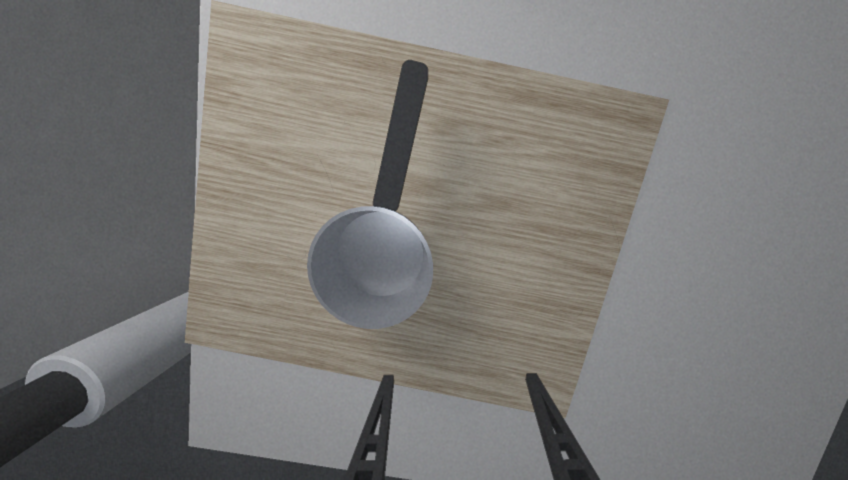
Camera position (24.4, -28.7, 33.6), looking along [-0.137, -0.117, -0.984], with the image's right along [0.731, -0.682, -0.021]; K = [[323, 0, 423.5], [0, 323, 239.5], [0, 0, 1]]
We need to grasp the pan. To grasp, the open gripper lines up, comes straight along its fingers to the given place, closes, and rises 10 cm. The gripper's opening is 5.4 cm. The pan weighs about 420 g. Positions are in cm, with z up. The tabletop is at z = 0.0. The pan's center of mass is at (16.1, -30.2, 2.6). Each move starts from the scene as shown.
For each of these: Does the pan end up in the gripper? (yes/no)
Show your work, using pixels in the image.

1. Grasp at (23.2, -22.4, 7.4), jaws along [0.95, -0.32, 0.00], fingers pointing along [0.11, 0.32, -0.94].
Open fingertips: (333, 146) and (395, 116)
Their height above the table: 7.4 cm
Way in: clear.
Between the pads: nothing. They close 1.7 cm short of it.
Answer: no

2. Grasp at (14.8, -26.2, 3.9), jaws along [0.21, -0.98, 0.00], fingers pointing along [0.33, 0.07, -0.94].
Open fingertips: (312, 215) and (360, 248)
Their height above the table: 3.9 cm
Way in: clear.
The fingers overlap it by 2.5 cm from their tips.
Width at the pads: 0.5 cm
Once gripped, the pads press on it about 5° from head-on.
Weight: about 420 g
Center of mass: (378, 251)
The pads can hold that.
Answer: yes
